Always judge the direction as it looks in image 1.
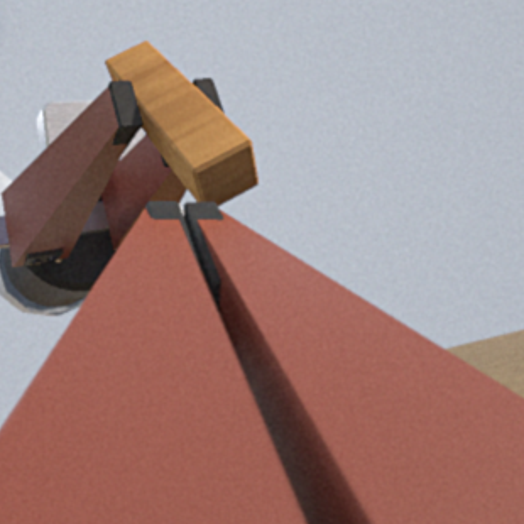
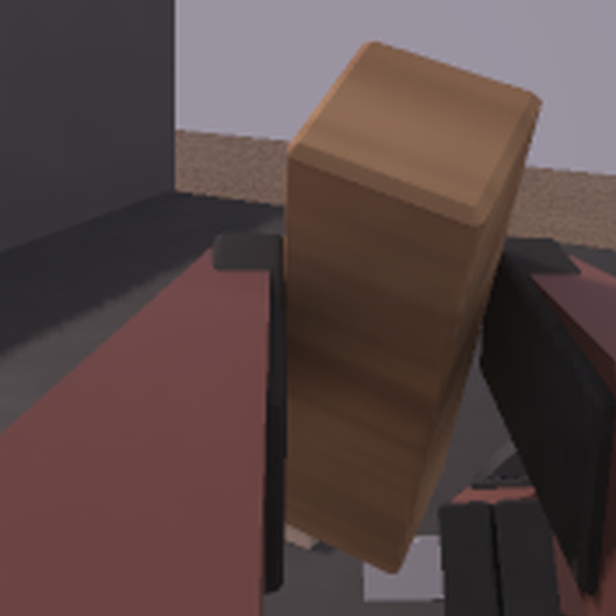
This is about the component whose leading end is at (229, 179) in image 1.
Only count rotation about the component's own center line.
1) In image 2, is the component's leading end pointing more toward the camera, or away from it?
away
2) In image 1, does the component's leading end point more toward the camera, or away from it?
toward
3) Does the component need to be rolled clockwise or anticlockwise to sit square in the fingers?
clockwise
